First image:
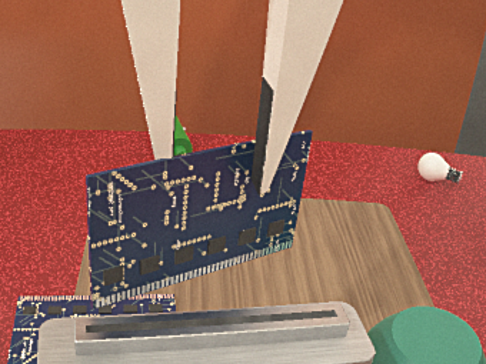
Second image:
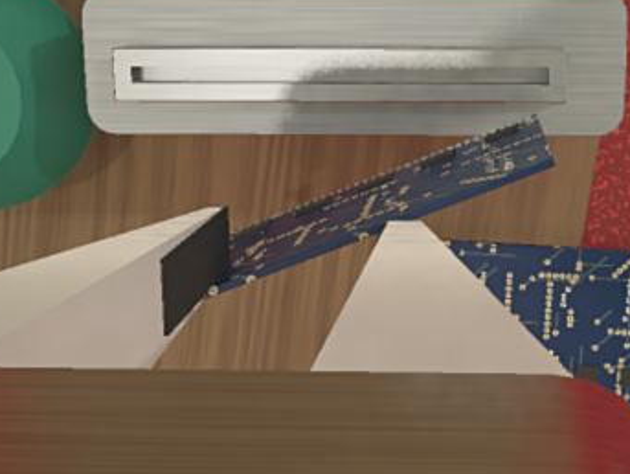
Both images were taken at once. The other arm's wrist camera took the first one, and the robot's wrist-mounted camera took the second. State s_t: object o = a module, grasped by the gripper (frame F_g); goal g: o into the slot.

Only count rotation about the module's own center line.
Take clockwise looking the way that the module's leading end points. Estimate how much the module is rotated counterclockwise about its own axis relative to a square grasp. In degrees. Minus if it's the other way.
22

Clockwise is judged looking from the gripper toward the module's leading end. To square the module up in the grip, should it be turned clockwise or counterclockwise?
clockwise

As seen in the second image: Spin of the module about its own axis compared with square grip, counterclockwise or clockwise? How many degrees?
22° counterclockwise

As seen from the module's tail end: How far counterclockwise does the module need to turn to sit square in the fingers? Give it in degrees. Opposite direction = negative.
-22

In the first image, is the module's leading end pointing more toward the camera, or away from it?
away
